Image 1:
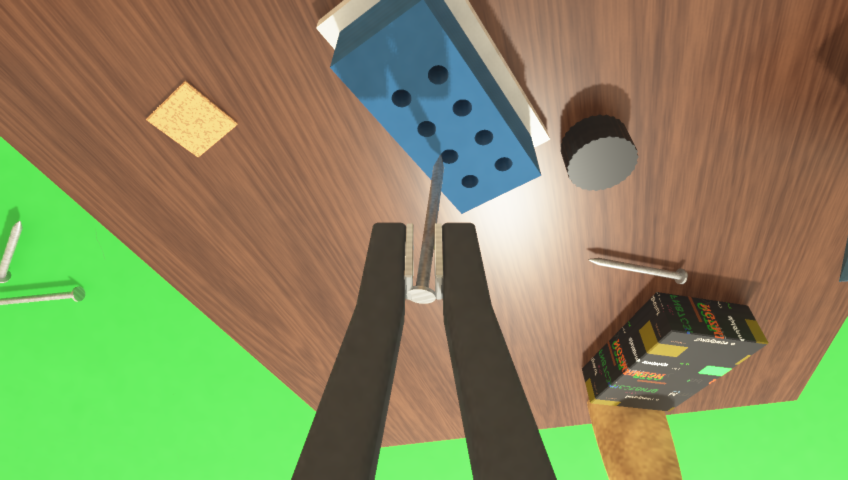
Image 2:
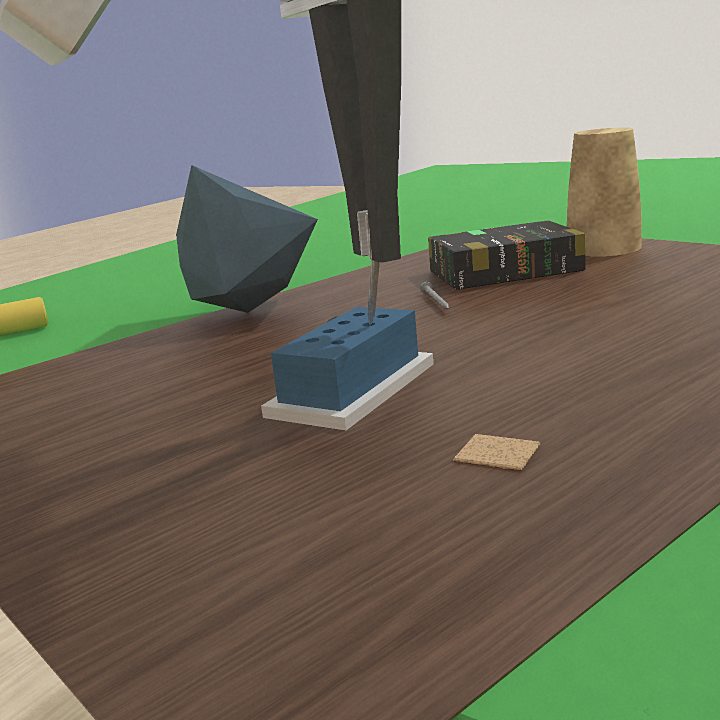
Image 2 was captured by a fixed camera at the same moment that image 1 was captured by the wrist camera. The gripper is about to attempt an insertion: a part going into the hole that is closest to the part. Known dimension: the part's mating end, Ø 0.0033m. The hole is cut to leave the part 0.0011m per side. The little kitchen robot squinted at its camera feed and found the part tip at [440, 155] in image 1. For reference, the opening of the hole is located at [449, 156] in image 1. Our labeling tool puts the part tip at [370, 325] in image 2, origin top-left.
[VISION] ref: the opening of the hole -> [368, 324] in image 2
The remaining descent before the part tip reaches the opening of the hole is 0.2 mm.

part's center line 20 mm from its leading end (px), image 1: [433, 206]
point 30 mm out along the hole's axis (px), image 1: [453, 226]
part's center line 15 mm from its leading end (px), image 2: [373, 291]
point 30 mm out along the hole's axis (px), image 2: [361, 254]
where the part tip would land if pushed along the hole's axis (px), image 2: [370, 326]
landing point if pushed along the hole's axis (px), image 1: [440, 155]

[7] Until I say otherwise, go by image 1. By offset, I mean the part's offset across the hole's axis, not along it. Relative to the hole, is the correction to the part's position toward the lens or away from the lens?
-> Away from the lens

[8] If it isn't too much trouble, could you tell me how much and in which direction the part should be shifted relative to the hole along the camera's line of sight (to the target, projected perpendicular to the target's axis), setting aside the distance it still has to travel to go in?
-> 0.7 mm away from the camera

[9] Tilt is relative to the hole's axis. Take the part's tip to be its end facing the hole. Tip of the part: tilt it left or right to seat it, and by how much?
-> Left by 7°

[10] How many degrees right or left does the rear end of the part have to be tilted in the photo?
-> 7° right.

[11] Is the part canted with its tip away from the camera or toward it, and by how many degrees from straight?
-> Tip toward the camera, 7°

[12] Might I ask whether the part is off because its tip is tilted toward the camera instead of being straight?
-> Yes
